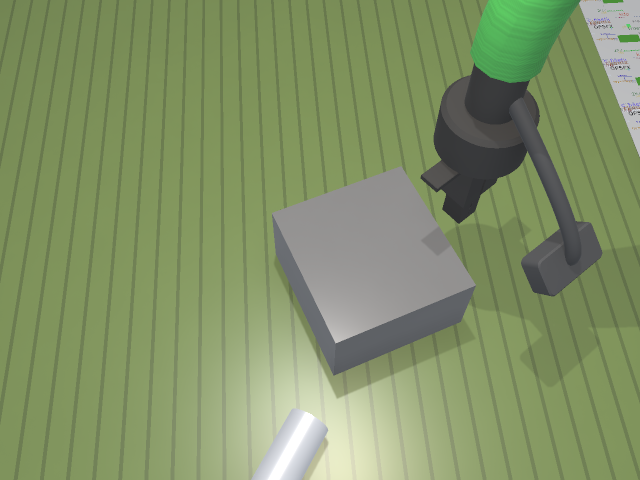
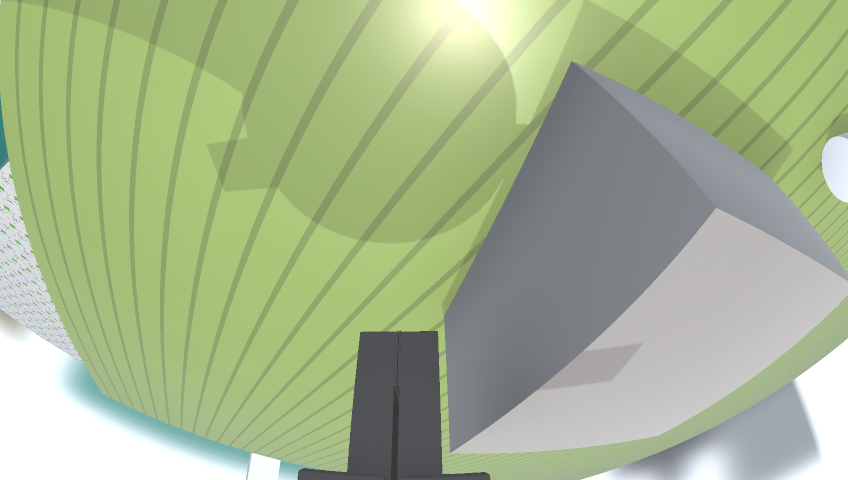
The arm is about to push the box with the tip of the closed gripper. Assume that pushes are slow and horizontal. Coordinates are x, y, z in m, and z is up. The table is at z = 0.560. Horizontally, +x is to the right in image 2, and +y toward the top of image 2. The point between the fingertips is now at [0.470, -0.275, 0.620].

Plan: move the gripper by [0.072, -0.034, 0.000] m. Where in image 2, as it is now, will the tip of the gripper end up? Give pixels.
[572, 379]

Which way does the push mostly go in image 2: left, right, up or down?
right

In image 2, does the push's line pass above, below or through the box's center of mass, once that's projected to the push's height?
Below it

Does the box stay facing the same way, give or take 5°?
No.

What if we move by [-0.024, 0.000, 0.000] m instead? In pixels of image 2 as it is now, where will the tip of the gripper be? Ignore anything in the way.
[330, 347]
